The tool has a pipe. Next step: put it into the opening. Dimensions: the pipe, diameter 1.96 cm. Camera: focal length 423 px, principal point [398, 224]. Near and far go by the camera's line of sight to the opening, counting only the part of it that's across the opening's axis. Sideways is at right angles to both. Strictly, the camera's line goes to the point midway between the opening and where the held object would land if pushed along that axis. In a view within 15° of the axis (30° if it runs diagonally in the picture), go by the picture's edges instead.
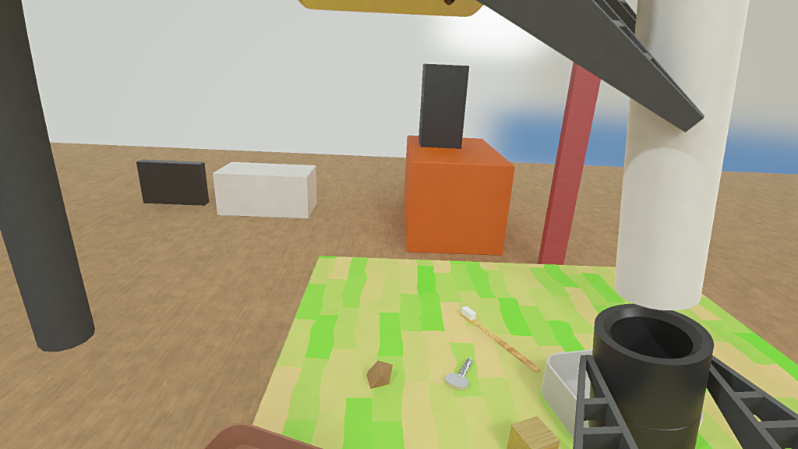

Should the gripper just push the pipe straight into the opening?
Yes. It's lined up and straight, so push it straight in.

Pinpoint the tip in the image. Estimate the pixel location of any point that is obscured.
[655, 290]

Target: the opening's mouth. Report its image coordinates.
[650, 331]

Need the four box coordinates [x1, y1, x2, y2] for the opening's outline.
[610, 311, 694, 354]

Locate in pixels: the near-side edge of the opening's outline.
[648, 351]

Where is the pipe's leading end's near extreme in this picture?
[653, 308]

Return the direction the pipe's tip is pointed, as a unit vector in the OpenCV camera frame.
[0.11, 0.93, 0.35]

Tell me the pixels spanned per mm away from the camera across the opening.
2.0

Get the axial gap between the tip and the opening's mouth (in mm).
13 mm

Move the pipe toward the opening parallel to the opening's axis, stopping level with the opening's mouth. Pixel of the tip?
[650, 331]

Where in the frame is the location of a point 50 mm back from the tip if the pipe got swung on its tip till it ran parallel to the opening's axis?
[679, 95]
